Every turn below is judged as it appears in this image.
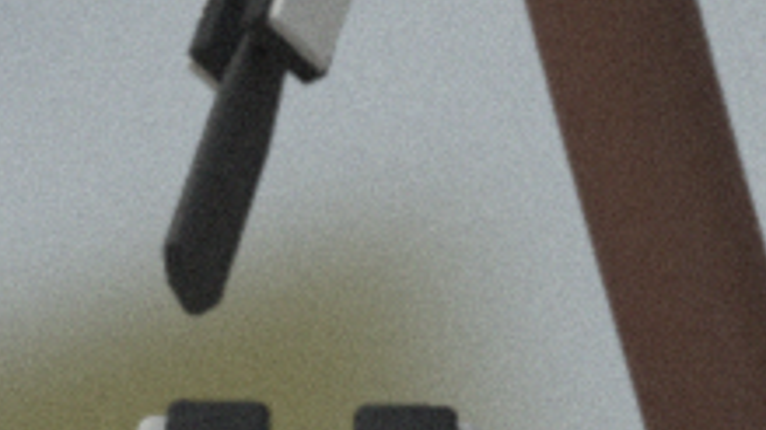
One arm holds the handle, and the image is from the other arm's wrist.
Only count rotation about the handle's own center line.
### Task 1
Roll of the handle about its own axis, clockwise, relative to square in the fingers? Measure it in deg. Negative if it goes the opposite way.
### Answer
22
